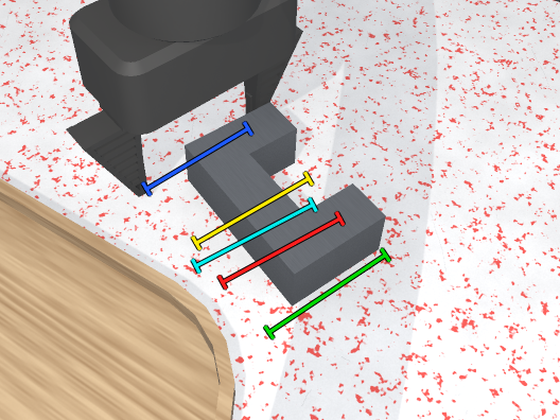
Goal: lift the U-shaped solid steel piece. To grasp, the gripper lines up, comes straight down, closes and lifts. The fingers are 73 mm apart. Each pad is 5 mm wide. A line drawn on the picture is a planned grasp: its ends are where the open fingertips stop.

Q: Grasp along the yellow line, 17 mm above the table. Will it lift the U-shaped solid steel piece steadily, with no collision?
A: Yes
